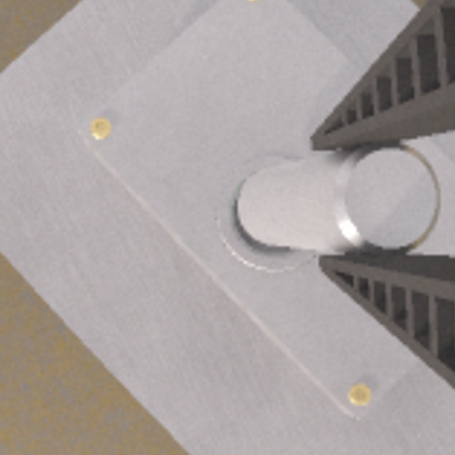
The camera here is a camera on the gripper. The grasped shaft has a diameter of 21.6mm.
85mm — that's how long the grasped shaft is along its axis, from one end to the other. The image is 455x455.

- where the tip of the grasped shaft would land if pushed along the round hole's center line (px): x=271, y=213
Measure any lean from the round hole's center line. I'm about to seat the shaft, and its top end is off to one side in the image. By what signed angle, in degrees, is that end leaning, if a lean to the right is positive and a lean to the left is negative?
11°
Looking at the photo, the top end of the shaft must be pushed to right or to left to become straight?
left
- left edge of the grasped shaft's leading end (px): x=242, y=206
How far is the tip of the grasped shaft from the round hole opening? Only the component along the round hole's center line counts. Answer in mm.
Hard to tell when looking along the axis: roughly 0 to 26 mm. A look from the side would settle it.
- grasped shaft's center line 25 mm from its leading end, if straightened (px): x=279, y=189
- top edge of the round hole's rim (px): x=275, y=171
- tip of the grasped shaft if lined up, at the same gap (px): x=277, y=205
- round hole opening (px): x=275, y=212
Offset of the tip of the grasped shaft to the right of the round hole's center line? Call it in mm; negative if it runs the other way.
-0.9
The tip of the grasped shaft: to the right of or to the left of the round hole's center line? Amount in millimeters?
0.9 mm left
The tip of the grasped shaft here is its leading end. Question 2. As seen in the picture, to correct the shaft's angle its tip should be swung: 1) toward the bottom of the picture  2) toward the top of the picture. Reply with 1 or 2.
1
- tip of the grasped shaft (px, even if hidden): x=274, y=206
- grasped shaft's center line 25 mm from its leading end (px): x=299, y=204
